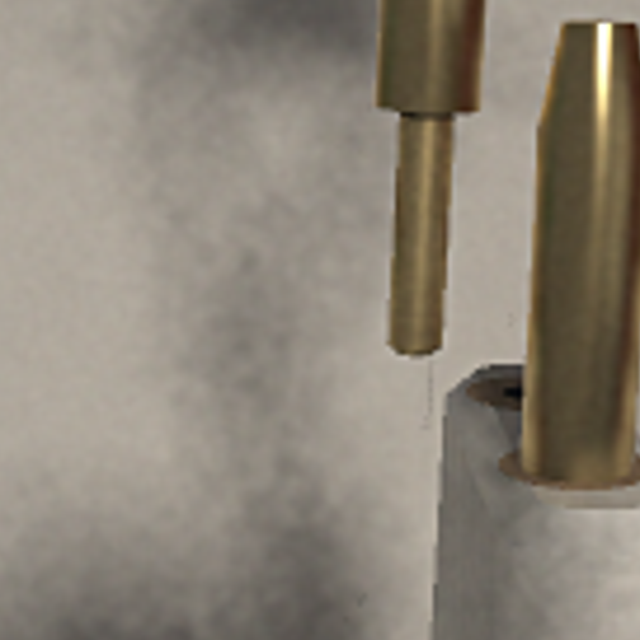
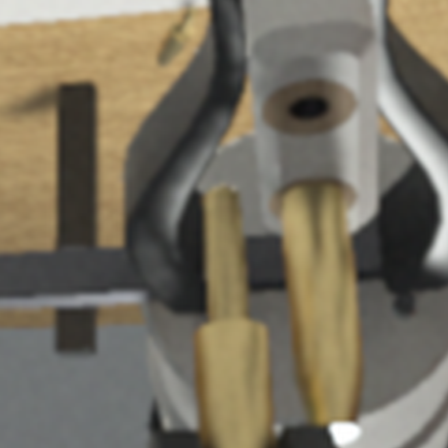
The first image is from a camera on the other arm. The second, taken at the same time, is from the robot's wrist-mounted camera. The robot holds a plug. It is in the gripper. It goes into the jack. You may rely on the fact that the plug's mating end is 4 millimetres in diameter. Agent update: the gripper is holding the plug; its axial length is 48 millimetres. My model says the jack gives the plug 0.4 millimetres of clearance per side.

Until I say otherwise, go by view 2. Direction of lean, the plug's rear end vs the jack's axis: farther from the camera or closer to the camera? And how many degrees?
0°
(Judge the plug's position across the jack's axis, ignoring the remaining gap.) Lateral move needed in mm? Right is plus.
10.0 mm
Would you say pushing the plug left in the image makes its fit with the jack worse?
Yes
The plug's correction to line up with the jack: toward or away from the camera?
Toward
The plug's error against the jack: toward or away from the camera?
Away
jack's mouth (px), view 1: [533, 393]
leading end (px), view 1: [414, 351]
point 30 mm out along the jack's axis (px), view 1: [552, 10]
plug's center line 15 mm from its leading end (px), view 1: [425, 149]
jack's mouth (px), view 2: [309, 108]
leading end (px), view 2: [222, 192]
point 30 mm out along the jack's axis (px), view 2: [333, 356]
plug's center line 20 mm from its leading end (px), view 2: [231, 353]
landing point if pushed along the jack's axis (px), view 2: [220, 154]
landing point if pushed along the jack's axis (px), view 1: [410, 418]
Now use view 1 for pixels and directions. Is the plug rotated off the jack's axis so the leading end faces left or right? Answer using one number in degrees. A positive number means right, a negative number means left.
-1
